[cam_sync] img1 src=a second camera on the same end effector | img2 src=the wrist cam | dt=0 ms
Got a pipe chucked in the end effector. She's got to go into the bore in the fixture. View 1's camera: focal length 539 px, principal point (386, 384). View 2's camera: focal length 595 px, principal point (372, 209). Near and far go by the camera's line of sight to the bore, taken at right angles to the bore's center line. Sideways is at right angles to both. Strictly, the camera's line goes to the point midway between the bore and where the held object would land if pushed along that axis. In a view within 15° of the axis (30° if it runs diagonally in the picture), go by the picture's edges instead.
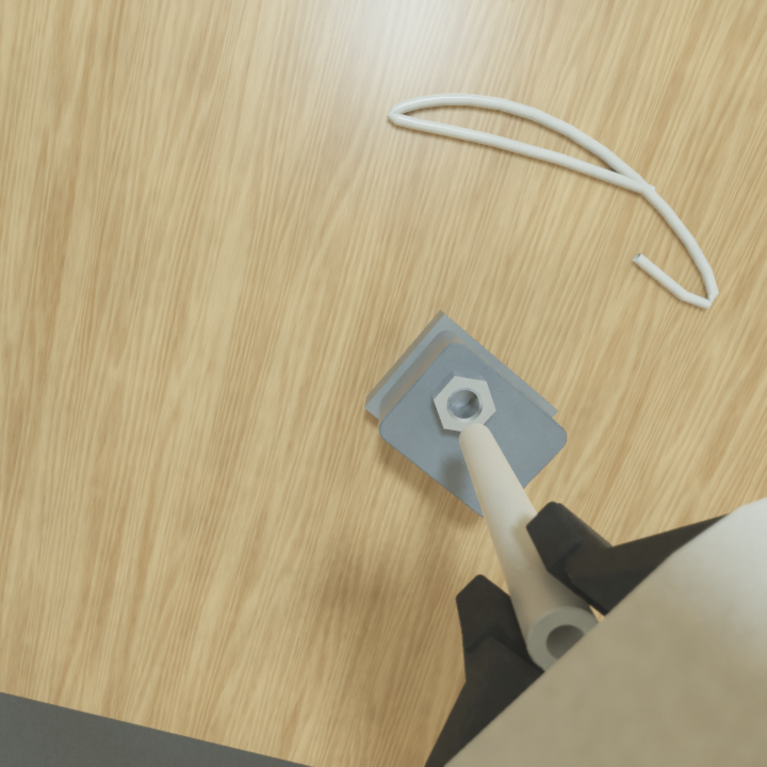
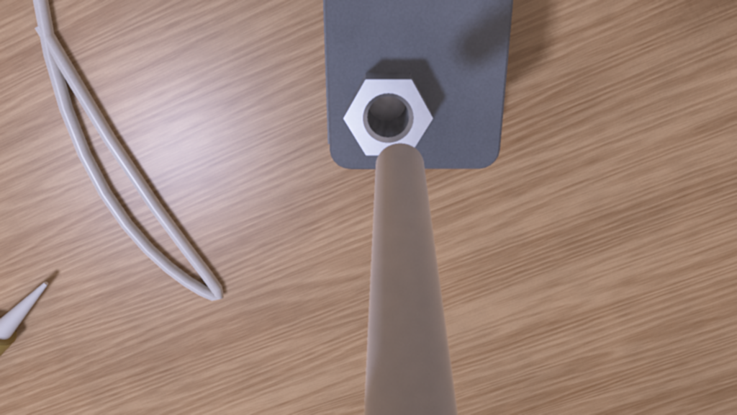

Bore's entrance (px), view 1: (464, 405)
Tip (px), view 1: (475, 439)
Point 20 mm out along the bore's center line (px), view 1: (471, 418)
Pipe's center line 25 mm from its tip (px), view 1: (485, 460)
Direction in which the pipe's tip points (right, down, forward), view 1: [0.04, -0.18, 0.98]
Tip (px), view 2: (399, 165)
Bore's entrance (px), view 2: (388, 118)
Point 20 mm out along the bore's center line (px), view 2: (389, 136)
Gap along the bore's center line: 0.042 m
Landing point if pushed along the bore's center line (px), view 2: (394, 120)
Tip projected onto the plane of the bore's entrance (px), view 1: (460, 407)
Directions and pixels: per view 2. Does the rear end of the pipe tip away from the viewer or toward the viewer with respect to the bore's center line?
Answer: Away
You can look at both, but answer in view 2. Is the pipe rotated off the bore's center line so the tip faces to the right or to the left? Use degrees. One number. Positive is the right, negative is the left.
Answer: +2
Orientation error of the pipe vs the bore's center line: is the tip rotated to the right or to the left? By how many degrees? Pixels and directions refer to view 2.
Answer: 2 degrees right
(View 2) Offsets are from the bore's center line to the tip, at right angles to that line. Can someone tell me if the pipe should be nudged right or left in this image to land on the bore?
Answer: It should be nudged left.
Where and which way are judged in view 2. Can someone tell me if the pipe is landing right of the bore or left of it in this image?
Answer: It's landing right of it.
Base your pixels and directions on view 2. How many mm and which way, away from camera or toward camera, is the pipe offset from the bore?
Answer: 1 mm away from the camera.
